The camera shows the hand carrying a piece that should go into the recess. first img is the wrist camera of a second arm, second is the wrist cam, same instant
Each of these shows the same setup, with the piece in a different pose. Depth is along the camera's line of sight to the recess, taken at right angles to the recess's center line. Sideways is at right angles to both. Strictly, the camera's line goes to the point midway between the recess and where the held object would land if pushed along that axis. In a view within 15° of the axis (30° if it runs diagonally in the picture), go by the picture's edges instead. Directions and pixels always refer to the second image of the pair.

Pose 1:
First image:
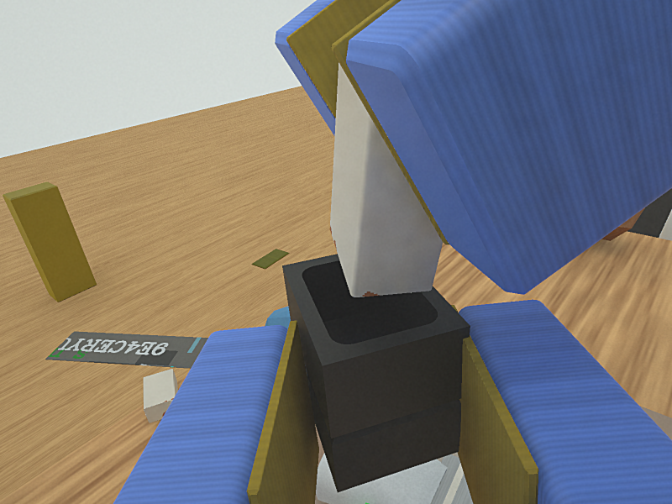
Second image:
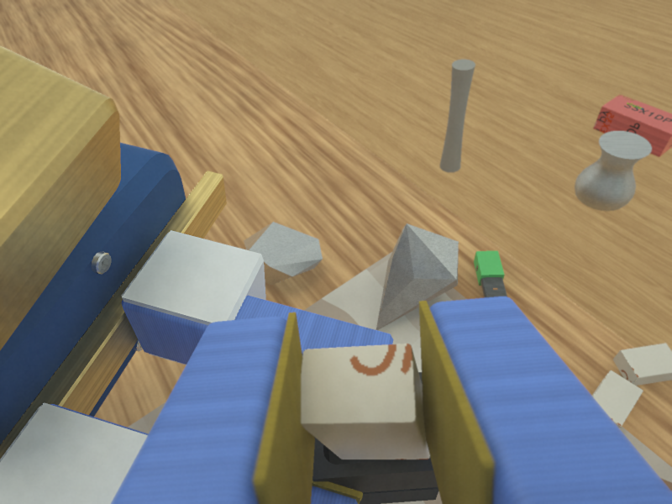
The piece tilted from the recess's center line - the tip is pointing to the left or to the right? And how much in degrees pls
Right, 9 degrees
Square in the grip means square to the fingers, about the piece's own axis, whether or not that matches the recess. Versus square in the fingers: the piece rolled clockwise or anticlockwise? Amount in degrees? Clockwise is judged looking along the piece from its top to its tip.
Clockwise, 6 degrees
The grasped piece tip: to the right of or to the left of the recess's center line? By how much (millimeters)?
Right, 1.7 mm
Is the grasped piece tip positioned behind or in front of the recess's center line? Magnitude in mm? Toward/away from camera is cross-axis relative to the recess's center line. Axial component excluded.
In front, 2.5 mm
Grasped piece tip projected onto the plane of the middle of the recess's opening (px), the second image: (383, 435)
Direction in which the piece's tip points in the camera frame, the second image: [0.24, 0.56, 0.79]

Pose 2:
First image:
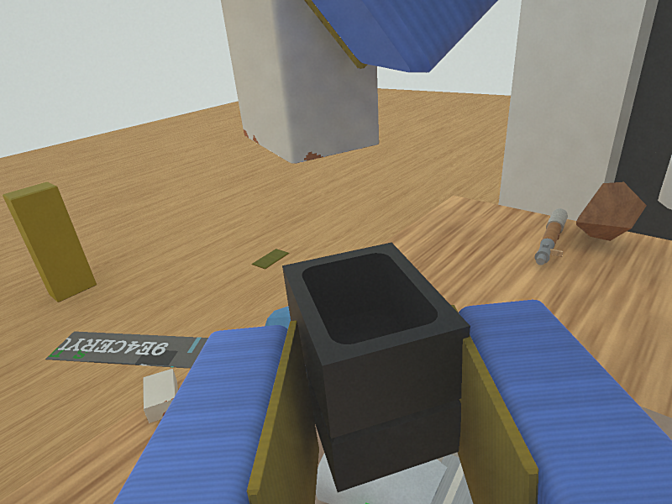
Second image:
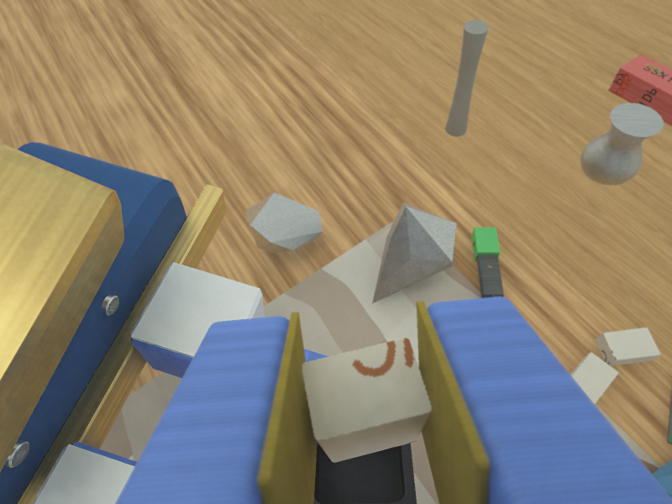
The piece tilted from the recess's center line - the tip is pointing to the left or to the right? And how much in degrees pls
0 degrees
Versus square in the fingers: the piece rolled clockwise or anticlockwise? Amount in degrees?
Anticlockwise, 9 degrees
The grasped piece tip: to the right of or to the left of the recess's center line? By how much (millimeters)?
Right, 2.7 mm
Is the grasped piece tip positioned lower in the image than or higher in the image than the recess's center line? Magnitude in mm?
Higher, 5.1 mm
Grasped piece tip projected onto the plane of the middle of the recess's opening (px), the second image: (369, 440)
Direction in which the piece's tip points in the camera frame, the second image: [0.08, 0.52, 0.85]

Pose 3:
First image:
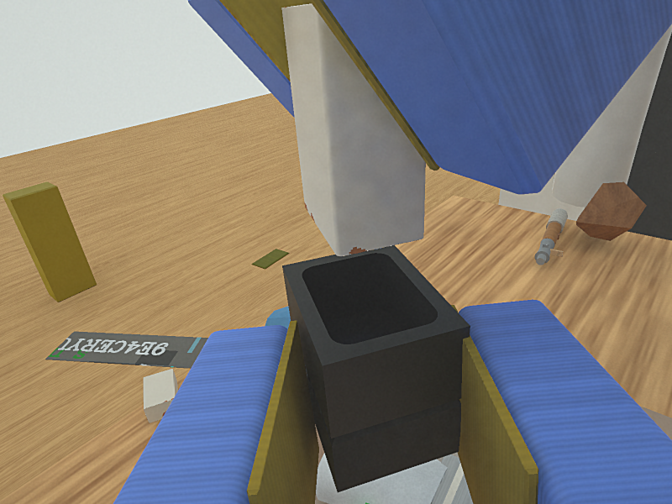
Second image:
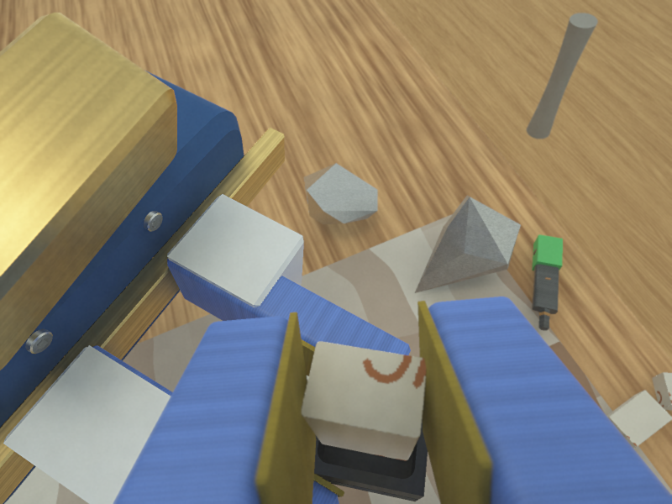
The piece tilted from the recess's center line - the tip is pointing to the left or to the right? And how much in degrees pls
0 degrees
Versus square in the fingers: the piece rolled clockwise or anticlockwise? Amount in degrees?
Clockwise, 15 degrees
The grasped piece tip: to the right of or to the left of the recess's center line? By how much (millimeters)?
0.0 mm
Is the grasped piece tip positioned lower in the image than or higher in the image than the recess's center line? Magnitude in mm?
Higher, 0.2 mm
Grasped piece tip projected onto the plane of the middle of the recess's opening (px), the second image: (369, 431)
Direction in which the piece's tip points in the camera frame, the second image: [0.08, 0.52, 0.85]

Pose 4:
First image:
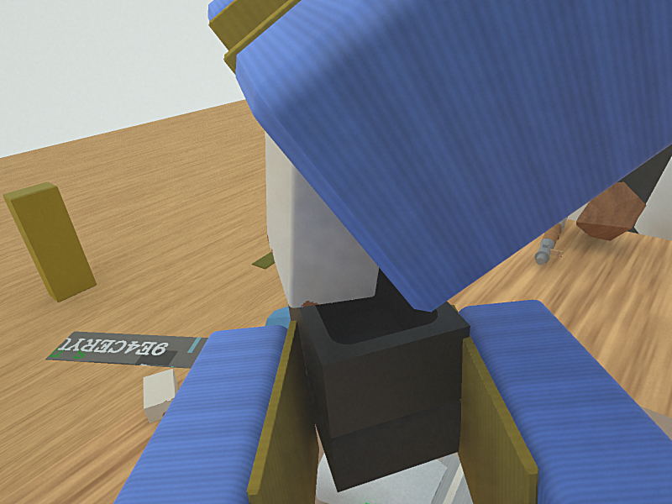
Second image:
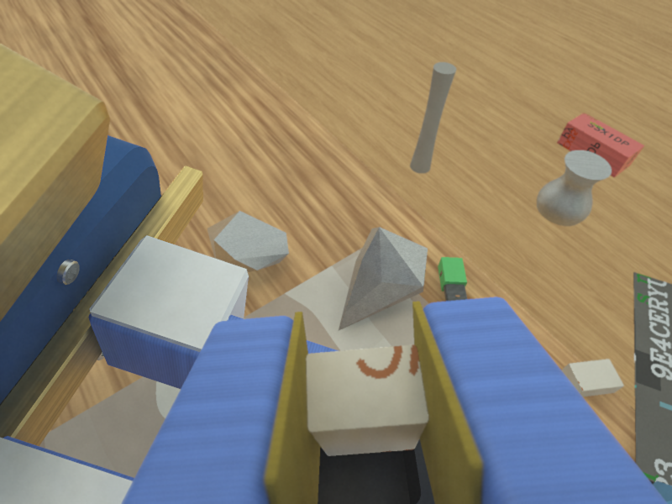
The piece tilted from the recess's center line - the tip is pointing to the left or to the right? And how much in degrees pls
Right, 4 degrees
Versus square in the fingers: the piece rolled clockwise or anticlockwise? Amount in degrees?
0 degrees
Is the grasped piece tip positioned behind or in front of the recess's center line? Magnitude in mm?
Behind, 5.6 mm
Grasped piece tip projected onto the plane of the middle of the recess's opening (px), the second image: (364, 430)
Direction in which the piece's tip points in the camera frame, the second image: [0.08, 0.52, 0.85]
